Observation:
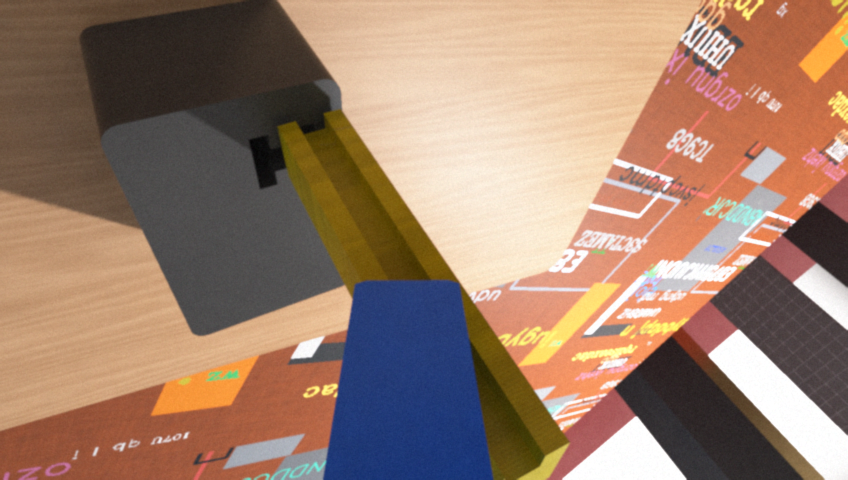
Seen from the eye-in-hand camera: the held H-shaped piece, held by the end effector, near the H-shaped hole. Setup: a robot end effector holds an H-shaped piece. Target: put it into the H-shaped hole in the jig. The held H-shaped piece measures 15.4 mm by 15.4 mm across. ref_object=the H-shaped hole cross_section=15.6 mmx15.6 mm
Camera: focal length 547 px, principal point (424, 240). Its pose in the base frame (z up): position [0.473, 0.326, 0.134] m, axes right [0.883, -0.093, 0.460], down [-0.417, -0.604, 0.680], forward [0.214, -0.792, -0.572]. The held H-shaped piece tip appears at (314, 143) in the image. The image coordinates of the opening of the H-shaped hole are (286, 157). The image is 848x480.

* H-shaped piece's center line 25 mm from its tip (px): (354, 210)
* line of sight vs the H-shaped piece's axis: 41°
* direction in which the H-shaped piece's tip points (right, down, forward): [-0.46, -0.68, 0.57]
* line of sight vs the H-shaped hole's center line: 41°
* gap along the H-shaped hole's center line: 2 mm
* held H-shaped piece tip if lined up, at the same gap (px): (288, 162)
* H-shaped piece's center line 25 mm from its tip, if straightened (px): (354, 210)
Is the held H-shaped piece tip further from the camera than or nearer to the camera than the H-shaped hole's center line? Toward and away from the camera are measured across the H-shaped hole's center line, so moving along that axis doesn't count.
nearer
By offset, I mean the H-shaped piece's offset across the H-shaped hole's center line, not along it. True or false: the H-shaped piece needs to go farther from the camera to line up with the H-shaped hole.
True
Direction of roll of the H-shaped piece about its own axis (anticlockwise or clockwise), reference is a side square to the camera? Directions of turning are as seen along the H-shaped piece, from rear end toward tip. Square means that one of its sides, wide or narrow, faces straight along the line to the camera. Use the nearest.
clockwise
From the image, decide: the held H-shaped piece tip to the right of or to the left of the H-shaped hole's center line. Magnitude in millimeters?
right, 7 mm
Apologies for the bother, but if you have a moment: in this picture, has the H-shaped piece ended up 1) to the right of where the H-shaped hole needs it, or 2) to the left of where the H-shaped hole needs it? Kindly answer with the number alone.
1
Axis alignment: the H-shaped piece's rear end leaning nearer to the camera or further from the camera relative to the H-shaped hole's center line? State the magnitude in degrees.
0°
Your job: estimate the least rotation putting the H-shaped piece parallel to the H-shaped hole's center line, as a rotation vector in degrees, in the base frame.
[0, 0, 0]
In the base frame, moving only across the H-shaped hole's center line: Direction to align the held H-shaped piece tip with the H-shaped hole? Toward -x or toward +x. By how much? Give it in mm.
-x, 7 mm
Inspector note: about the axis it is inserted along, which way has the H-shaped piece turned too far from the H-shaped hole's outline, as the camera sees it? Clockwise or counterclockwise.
counterclockwise
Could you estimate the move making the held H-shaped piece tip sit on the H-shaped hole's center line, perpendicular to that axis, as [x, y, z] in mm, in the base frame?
[-7.2, -2.3, 0.0]
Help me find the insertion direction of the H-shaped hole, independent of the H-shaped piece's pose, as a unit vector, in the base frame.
[0.00, 0.00, -1.00]
